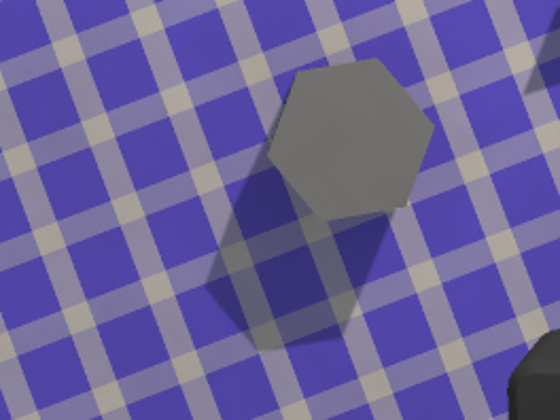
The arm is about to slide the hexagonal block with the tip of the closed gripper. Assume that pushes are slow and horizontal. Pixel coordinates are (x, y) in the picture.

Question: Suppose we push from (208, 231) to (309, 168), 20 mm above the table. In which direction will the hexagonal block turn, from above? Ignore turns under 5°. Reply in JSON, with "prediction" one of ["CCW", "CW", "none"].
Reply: {"prediction": "none"}
